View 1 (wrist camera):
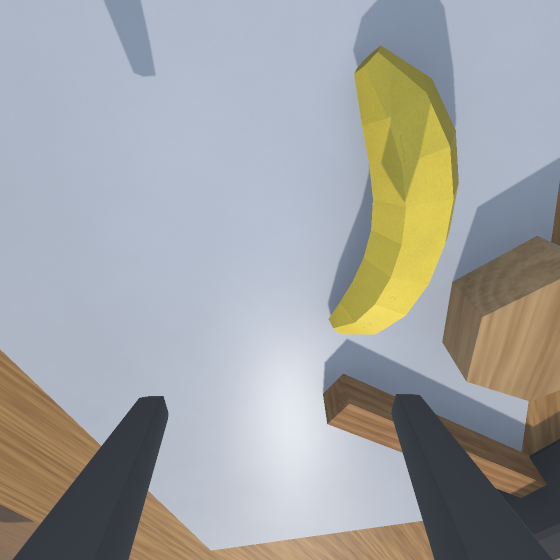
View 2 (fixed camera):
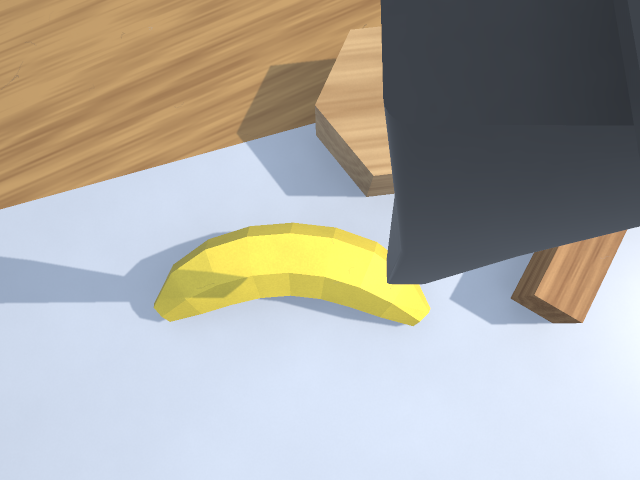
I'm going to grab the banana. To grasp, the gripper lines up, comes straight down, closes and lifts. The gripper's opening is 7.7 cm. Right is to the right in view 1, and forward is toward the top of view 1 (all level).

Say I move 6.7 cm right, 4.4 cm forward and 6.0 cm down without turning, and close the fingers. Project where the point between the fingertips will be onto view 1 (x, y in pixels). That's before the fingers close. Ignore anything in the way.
[437, 215]

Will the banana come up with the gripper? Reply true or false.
true
